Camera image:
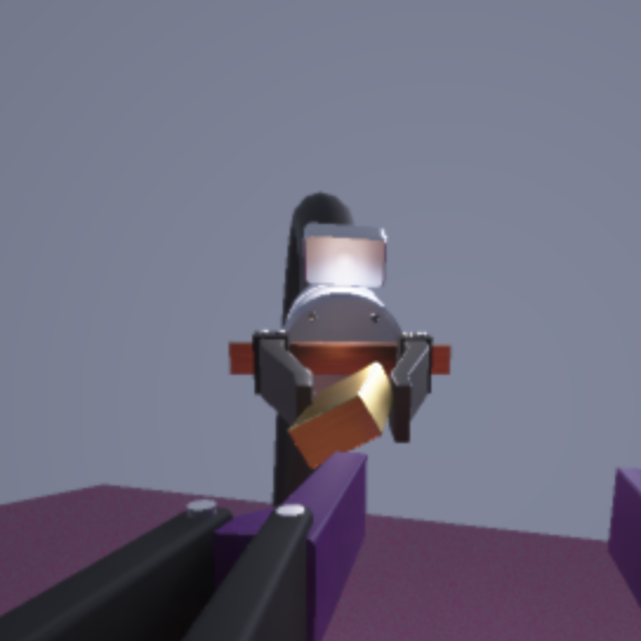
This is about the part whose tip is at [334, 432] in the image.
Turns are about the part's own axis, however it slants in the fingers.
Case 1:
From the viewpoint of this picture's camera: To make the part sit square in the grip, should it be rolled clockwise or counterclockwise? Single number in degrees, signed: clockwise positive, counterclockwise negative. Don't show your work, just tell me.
29.4
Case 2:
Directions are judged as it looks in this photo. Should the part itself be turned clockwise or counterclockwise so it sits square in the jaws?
clockwise
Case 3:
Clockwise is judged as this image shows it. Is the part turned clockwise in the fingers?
no
